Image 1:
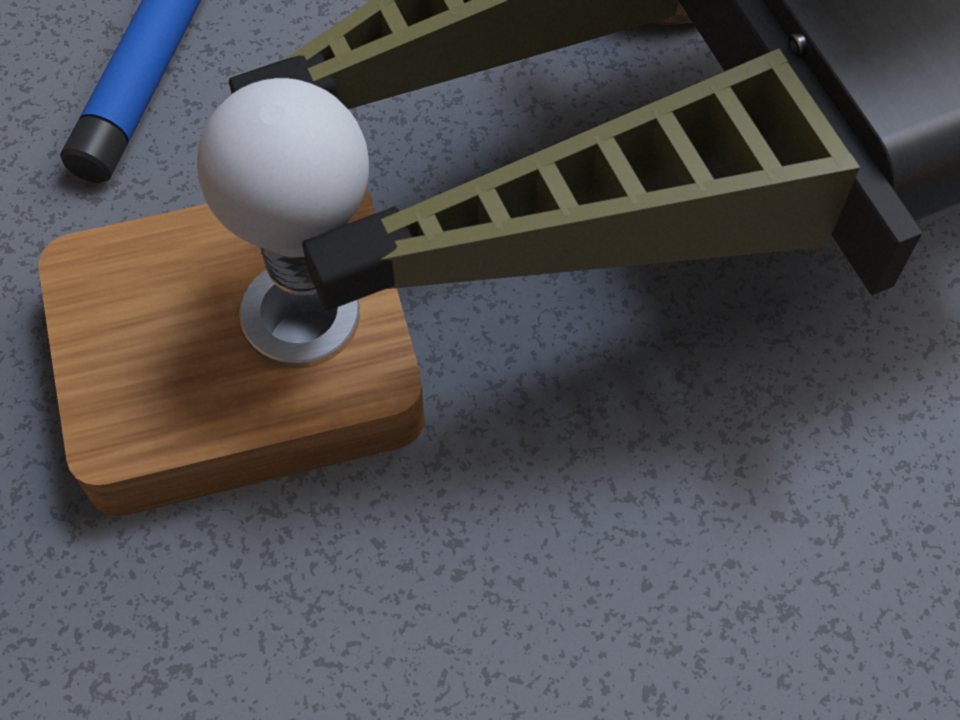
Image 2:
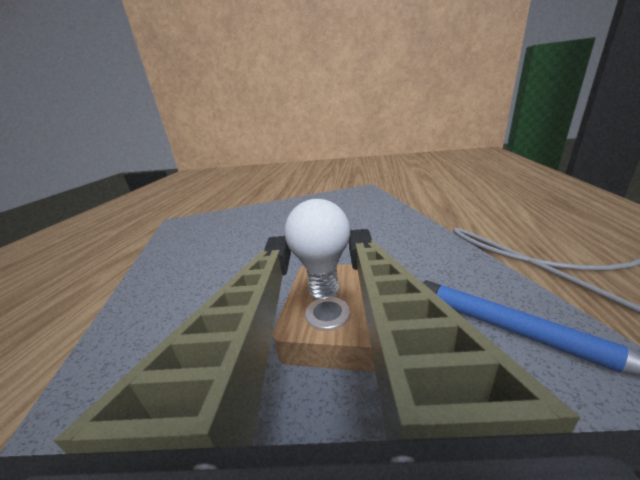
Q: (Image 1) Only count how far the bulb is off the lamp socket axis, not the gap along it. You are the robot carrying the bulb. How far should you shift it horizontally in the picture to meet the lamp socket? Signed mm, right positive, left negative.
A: -3.4 mm
